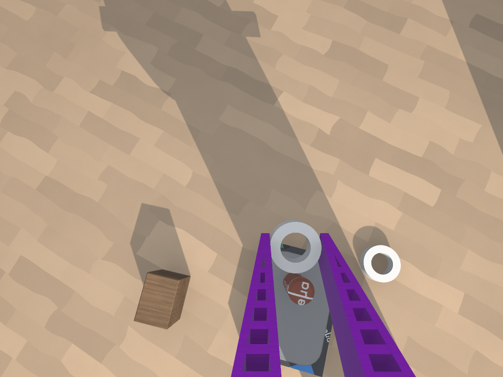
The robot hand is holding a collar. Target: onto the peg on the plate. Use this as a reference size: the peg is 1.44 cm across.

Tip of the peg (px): [301, 291]
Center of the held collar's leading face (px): [293, 244]
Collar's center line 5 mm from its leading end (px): [294, 246]
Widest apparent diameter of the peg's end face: 21 px
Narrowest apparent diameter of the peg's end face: 19 px
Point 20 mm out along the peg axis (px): [306, 297]
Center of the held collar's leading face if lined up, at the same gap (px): [302, 292]
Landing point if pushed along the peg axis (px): [292, 244]
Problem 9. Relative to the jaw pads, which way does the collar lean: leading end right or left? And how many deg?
0°
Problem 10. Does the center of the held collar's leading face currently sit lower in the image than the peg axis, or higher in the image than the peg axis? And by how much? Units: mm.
24.9 mm higher
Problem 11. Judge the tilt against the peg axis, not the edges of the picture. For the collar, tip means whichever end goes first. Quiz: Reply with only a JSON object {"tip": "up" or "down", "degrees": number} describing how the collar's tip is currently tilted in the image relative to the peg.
{"tip": "up", "degrees": 12}
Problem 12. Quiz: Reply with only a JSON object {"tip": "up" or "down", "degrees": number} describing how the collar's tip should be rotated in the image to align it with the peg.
{"tip": "down", "degrees": 12}
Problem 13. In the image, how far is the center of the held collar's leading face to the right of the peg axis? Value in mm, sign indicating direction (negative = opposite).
-4.1
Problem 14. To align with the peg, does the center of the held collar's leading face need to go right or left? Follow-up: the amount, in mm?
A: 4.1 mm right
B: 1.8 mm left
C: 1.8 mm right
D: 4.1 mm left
A
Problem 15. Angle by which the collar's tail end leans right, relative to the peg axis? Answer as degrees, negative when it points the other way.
3
